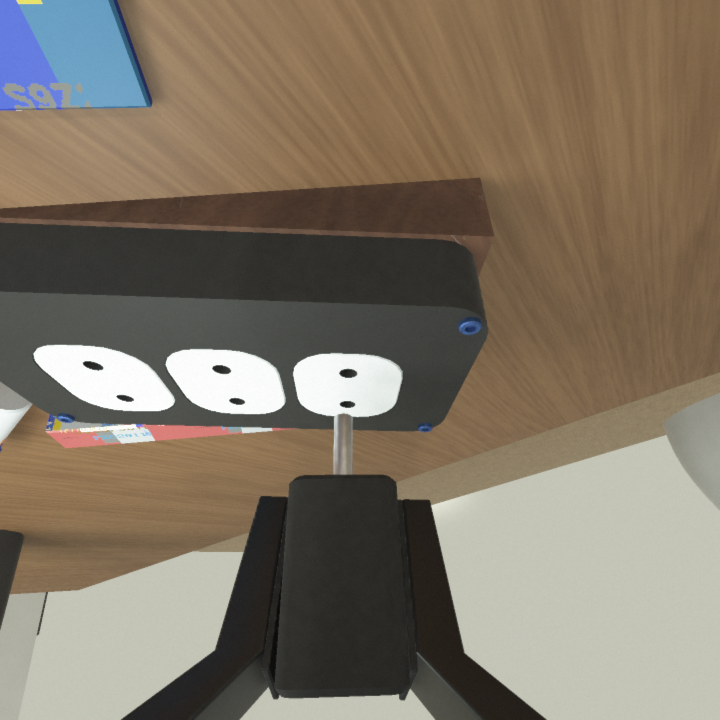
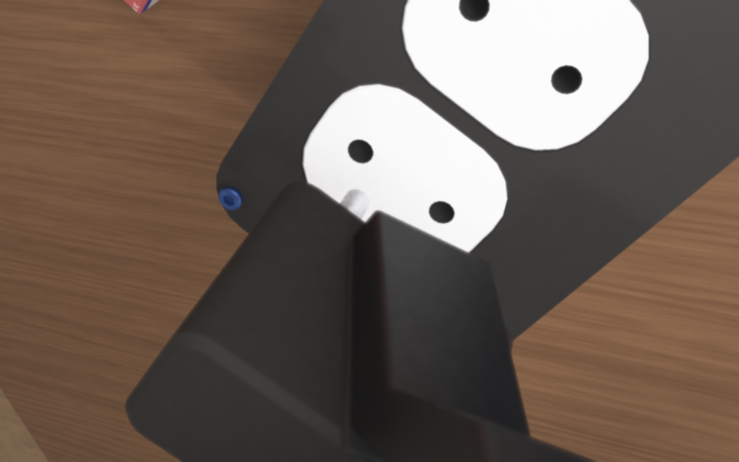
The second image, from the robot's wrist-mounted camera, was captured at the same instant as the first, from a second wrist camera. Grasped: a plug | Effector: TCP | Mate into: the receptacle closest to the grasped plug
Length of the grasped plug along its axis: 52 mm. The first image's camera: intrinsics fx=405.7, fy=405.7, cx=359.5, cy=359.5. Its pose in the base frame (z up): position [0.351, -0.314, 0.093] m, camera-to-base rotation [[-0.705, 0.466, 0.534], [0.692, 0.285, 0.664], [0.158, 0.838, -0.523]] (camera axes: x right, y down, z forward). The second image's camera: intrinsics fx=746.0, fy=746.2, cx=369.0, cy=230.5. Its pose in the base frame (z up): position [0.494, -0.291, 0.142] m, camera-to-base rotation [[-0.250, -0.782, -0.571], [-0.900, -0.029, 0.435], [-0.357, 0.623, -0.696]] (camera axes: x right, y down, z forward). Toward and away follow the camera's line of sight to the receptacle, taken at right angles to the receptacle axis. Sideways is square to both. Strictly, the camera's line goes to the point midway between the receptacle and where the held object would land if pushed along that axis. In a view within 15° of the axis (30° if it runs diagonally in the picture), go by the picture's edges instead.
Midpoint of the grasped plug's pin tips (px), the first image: (343, 430)
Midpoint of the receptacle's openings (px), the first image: (347, 390)
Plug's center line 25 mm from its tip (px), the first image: (342, 532)
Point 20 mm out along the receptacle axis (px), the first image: (345, 456)
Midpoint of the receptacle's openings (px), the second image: (401, 182)
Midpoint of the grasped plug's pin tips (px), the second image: (402, 231)
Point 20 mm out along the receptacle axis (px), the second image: (372, 239)
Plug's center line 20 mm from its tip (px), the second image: (369, 304)
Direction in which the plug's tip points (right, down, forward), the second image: [0.29, -0.55, 0.79]
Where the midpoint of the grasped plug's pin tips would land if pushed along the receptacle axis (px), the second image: (420, 191)
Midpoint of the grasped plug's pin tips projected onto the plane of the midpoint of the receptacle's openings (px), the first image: (344, 383)
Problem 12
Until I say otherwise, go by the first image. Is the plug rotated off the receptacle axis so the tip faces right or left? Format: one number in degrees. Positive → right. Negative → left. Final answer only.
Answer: -2
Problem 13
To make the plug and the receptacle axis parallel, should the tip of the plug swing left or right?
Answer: Right
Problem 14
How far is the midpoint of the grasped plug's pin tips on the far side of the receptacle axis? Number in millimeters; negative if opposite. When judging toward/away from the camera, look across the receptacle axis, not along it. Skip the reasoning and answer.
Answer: -4
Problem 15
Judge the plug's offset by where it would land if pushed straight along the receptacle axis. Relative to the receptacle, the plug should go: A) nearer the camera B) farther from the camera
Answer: B
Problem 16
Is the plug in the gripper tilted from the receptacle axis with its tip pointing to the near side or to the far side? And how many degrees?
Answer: 0°
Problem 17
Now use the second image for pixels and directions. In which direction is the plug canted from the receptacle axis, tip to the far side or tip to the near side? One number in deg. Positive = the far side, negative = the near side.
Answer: -2
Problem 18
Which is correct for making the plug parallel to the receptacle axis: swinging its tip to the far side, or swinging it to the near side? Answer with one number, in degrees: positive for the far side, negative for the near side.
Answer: 2
